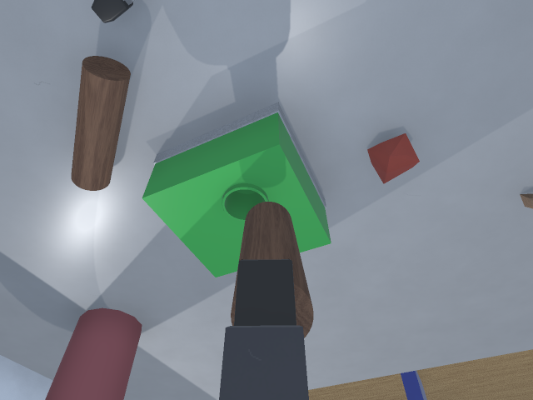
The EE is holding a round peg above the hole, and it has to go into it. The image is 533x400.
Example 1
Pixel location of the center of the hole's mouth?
(245, 205)

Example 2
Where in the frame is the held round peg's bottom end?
(268, 224)

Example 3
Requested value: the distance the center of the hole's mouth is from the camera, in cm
25.7 cm

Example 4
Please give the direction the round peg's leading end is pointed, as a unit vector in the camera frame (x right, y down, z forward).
[-0.01, -0.26, 0.97]

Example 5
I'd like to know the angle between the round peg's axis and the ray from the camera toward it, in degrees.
19

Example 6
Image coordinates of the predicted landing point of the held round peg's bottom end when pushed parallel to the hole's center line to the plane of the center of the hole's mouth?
(268, 189)

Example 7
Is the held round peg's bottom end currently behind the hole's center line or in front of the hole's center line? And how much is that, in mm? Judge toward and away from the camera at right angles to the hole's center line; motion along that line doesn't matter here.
15 mm in front

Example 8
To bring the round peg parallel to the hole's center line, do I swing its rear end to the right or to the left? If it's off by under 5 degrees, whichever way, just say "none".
none

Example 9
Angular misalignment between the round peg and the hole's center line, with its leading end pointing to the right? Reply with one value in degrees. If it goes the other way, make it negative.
1

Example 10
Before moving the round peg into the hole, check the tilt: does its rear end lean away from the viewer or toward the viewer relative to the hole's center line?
toward

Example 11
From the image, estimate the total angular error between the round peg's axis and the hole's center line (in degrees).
27
